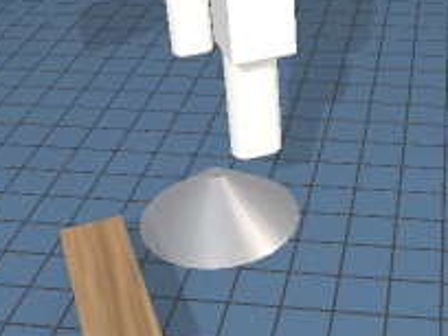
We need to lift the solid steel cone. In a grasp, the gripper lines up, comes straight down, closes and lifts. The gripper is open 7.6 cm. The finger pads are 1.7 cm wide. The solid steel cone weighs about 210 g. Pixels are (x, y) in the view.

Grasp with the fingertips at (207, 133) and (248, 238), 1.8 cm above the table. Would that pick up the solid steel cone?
No.
